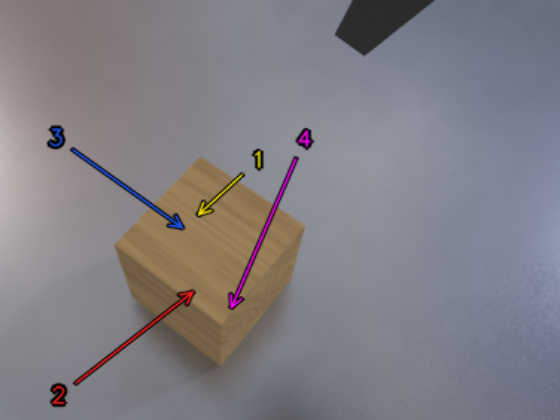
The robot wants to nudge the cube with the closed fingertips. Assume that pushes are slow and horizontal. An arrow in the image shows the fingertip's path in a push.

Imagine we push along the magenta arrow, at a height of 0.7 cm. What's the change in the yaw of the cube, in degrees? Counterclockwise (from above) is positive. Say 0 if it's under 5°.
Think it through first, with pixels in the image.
The push goes from (296, 158) to (231, 307).
In the image, it goes mostly down.
The center of mass is at (210, 264). Projected to the push's height, it's at (211, 281).
The push's line passes right of the center of mass.
Pushing down, right of the center of mass, turns it clockwise.
Answer: -55
